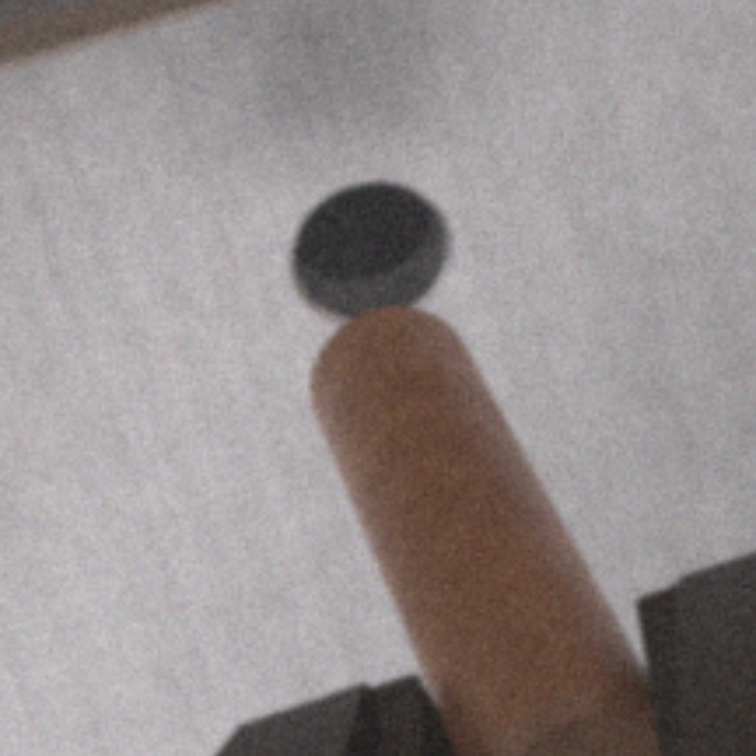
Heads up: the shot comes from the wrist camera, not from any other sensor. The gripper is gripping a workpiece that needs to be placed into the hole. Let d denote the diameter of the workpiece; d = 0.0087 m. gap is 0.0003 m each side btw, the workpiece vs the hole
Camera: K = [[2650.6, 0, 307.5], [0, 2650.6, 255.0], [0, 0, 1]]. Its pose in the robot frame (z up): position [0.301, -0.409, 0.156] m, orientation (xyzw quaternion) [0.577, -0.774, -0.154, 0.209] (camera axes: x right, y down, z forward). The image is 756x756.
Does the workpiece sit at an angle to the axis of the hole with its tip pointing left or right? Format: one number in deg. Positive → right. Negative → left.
-4

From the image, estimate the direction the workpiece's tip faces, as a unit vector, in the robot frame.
[-0.05, 0.07, -1.00]

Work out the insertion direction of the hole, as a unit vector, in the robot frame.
[0.00, 0.00, -1.00]

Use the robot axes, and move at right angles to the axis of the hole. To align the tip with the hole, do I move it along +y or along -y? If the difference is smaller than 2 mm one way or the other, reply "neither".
neither

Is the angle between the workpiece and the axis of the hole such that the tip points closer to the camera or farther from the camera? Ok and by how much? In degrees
3° farther

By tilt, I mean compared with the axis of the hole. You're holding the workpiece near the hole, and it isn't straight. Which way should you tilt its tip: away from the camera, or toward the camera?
toward

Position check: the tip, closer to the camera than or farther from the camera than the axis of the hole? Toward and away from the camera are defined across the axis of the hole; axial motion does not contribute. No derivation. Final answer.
closer

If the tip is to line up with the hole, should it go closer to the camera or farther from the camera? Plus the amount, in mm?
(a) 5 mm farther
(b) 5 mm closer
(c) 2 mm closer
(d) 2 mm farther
a

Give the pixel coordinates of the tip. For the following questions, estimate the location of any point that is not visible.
(387,375)

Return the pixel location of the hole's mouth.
(371,255)

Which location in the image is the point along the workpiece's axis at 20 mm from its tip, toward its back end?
(484,575)

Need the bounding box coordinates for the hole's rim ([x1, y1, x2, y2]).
[295, 187, 447, 322]

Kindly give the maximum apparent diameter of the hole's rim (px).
155

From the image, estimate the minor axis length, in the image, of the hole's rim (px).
133

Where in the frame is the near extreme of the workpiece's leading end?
(367,318)

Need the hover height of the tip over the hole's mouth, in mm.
20

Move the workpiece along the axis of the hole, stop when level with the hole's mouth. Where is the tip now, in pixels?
(327,195)

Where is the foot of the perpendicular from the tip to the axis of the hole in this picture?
(435,440)
